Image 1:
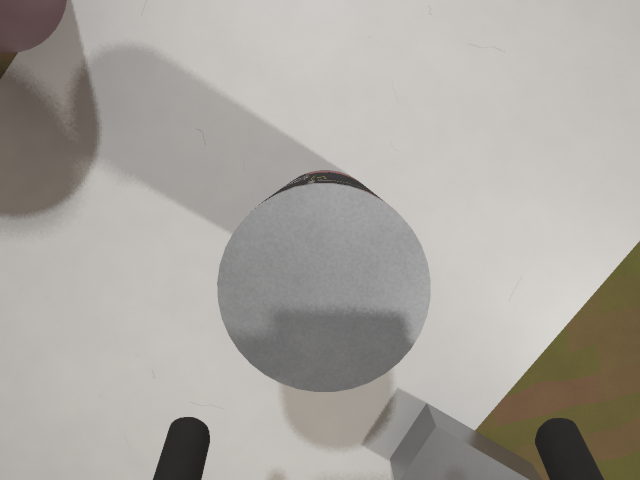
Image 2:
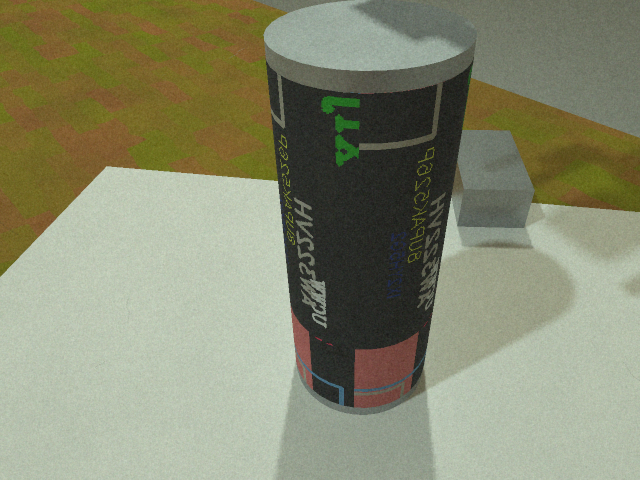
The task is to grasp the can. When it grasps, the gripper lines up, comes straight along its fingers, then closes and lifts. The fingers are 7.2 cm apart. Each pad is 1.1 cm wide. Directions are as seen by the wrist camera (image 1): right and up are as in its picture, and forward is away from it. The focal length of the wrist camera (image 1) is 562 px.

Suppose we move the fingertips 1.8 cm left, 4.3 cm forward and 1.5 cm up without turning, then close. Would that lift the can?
No.

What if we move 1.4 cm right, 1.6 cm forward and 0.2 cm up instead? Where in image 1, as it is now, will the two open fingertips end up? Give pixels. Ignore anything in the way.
(279, 402) and (565, 402)

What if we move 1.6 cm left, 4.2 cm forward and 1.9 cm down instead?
(184, 444) and (425, 445)

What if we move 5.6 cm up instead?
(210, 180) and (533, 179)
